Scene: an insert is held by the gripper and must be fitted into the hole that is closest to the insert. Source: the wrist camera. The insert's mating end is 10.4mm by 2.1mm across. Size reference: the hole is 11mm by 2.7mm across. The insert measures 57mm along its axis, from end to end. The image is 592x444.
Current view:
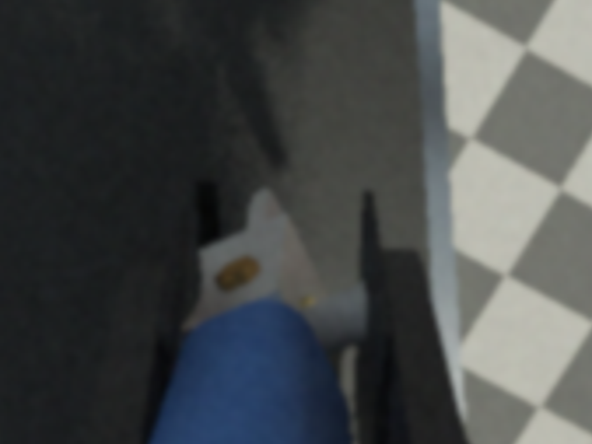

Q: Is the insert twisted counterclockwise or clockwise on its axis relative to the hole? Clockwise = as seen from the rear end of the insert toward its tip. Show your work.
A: Across its tip, its midline runs from [273, 236] to [290, 228]
Matched to the hole, that would run from [272, 232] to [291, 231]
So it's rolled about 22° counterclockwise
Final answer: Counterclockwise
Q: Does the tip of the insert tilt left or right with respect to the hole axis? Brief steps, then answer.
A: Tip at [281, 232]
30 mm back along its center line: [265, 387]
If it were straight, that would be at [297, 384]
The difference has a component of 32.0 px left
At about 13.25 px/mm, that's 32.0 / 13.25 = 2.4 mm
Its rear end leans asin(2.4 / 30) = 5° that way, so its tip points right
Final answer: Right
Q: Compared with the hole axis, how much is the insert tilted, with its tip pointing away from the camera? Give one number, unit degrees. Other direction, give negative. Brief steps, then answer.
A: If it were straight, the insert would be seen about 22° from end-on
It's seen about 22° from end-on
Its rear end leans 22 - 22 = 0°
Final answer: 0
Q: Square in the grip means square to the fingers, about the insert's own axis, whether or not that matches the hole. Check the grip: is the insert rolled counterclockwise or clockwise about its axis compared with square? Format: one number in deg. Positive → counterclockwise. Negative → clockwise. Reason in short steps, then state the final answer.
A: Across its tip, its midline runs from [273, 236] to [290, 228]
Square in the fingers, that would run from [272, 232] to [291, 232]
So it's rolled about 26° counterclockwise
Final answer: +26
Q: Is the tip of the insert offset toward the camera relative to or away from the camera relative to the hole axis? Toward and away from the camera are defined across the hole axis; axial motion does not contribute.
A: Toward
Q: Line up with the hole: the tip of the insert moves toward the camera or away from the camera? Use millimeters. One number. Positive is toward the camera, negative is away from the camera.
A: -2.7
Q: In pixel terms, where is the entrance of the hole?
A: [208, 228]
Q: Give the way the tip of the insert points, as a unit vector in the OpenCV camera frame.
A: [0.07, -0.14, 0.99]
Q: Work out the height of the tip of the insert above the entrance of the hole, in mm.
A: 8.0
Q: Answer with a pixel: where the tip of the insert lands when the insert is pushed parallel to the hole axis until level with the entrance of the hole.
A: [279, 205]
